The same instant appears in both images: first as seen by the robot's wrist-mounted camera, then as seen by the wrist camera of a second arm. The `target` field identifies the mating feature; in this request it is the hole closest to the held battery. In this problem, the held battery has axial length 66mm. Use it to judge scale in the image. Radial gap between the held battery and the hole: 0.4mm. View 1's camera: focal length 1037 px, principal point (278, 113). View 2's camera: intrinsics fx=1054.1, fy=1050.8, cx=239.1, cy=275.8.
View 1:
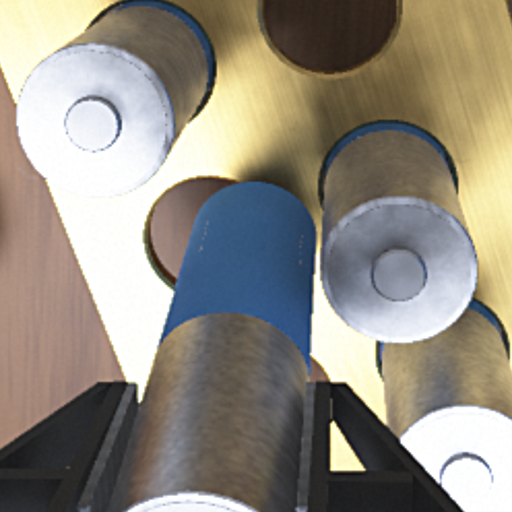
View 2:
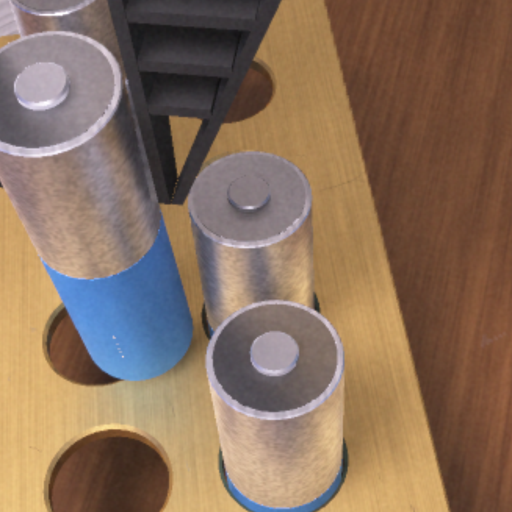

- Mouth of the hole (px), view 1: (210, 240)
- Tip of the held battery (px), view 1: (254, 237)
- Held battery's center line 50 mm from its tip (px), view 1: (215, 464)
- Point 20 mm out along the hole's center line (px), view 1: (190, 295)
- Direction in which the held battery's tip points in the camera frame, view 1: [0.06, -0.35, 0.94]
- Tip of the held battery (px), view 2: (139, 331)
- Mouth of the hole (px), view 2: (101, 334)
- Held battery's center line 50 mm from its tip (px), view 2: (73, 163)
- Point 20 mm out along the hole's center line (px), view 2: (78, 266)
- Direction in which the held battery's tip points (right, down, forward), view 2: [0.09, 0.48, 0.88]
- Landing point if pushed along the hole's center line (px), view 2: (140, 335)
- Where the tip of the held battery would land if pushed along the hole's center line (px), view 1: (255, 234)
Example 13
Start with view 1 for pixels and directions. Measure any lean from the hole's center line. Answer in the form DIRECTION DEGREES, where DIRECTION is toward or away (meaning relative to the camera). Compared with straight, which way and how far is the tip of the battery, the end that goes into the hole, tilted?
toward 6
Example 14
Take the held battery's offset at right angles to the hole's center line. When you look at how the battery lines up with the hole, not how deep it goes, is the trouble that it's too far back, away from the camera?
No
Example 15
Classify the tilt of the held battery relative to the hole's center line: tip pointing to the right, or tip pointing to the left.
Left
